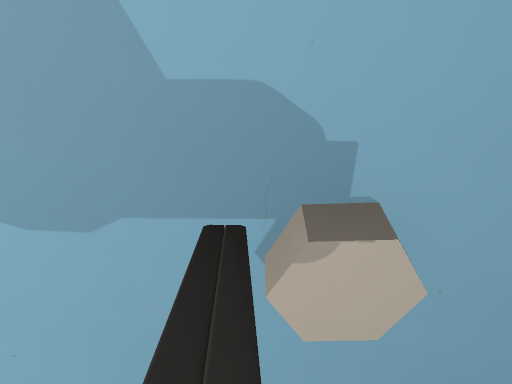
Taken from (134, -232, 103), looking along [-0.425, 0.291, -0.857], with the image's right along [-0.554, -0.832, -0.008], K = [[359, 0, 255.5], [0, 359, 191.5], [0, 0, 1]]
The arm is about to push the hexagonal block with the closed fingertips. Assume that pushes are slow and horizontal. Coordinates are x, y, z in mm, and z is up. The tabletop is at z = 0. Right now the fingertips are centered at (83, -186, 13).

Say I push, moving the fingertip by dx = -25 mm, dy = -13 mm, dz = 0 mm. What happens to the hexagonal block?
It slides along with almost no turn.

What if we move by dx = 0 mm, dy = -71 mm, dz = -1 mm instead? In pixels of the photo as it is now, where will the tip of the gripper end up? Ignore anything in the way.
(448, 106)
